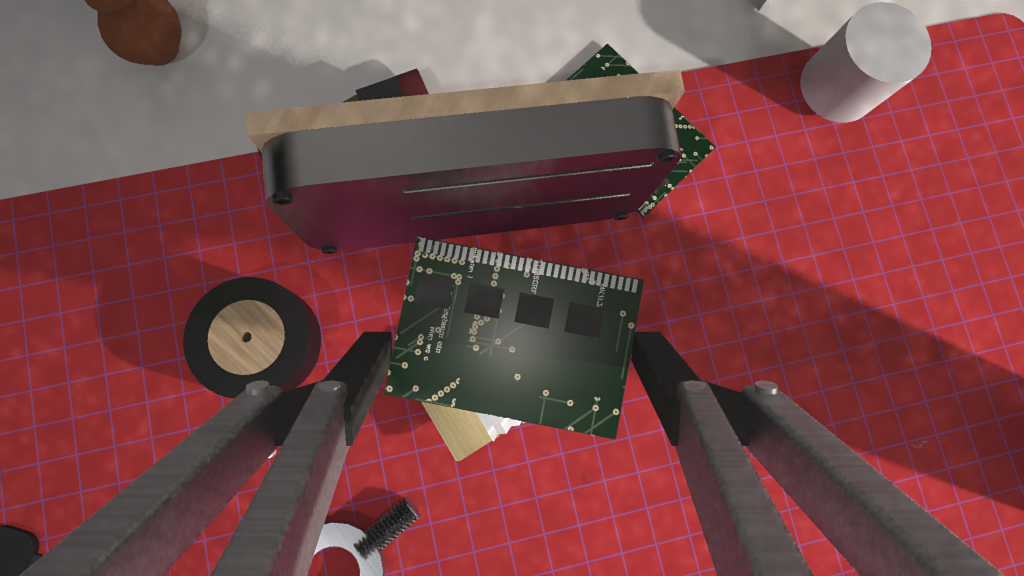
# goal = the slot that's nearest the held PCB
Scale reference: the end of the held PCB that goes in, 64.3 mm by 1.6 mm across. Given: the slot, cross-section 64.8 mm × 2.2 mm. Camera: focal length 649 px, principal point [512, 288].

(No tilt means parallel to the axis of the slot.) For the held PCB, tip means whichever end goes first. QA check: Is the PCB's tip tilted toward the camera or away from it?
The tip is tilted 4° toward the camera.

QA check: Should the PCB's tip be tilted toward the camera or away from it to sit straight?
The tip should be tilted 4° away from the camera.

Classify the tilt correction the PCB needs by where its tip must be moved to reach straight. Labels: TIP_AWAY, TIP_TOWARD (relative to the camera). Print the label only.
TIP_AWAY

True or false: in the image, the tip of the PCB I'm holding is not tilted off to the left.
True

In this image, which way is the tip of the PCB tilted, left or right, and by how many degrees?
Right, 19 degrees

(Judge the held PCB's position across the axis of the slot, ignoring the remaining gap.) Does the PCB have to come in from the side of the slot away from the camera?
No

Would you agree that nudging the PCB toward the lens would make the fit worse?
Yes

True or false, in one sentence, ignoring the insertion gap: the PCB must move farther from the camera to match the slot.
True, it must move farther from the camera.
